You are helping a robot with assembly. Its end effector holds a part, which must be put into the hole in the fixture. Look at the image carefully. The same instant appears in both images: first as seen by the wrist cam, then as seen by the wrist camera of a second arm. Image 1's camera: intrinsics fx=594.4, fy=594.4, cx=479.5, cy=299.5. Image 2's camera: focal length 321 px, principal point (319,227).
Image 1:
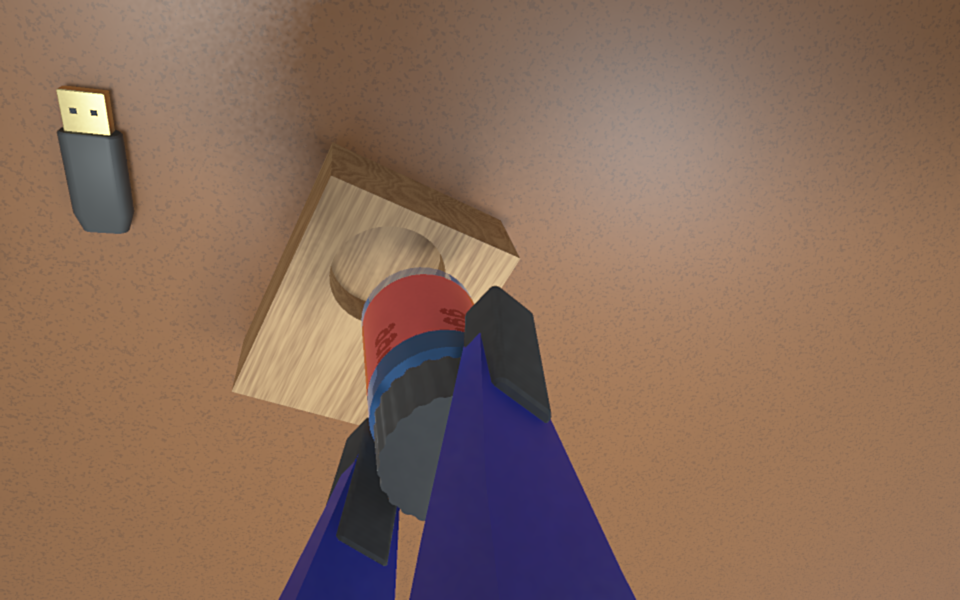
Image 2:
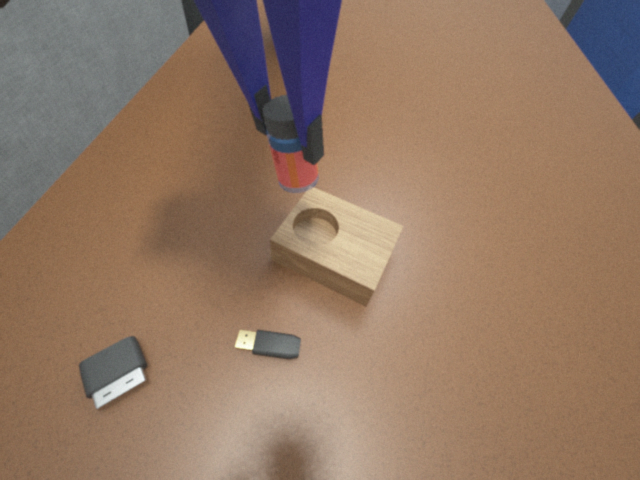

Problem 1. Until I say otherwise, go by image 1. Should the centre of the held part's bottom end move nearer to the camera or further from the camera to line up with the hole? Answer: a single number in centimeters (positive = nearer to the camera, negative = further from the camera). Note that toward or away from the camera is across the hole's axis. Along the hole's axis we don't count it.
-1.4
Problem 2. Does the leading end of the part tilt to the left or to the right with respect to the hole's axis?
Left
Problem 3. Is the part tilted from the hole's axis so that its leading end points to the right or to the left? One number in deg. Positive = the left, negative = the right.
+2
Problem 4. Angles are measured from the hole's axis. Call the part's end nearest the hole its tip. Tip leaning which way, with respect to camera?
Away from the camera.
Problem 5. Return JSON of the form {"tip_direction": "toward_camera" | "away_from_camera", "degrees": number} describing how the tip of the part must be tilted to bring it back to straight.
{"tip_direction": "toward_camera", "degrees": 9}
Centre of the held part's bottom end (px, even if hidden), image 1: (418,316)
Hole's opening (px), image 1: (388,278)
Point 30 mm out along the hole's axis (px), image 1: (395,332)
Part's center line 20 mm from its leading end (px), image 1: (429,355)
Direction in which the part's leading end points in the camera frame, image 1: [-0.21, -0.40, 0.89]
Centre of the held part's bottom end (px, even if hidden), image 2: (298,180)
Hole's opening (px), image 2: (315,225)
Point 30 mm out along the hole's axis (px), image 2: (318,200)
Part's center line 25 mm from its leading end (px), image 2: (293,151)
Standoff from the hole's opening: 4.4 cm
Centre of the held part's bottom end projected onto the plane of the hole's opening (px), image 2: (297,219)
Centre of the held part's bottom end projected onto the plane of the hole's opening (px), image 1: (403,236)
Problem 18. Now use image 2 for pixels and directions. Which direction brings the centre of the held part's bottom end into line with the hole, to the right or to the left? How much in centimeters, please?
1.5 cm right
